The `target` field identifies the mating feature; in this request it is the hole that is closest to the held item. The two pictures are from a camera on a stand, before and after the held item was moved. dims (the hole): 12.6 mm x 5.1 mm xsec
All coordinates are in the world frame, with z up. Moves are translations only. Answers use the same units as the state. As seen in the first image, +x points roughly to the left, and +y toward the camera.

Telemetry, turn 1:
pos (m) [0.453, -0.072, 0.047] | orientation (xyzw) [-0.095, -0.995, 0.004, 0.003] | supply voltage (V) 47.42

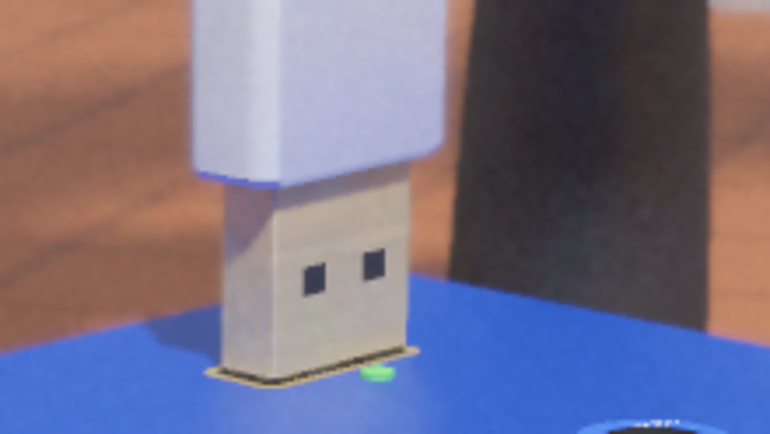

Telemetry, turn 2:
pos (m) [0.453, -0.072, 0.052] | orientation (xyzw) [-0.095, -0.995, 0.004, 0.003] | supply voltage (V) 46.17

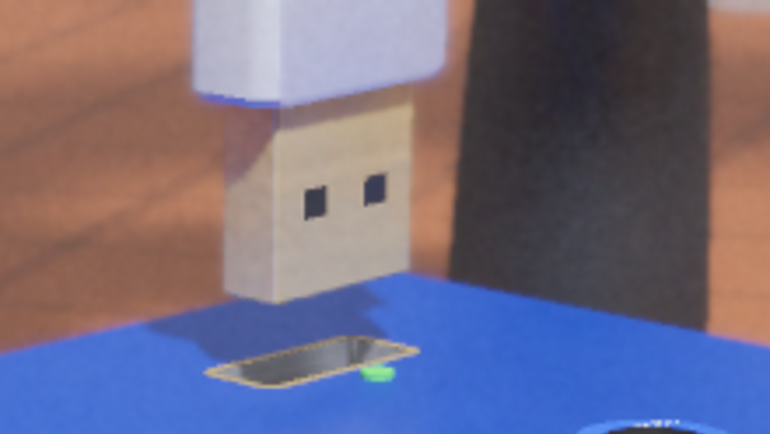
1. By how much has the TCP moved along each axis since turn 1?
[0.000, 0.000, 0.005]
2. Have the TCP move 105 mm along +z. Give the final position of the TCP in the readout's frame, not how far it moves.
[0.453, -0.072, 0.157]
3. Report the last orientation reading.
[-0.095, -0.995, 0.004, 0.003]
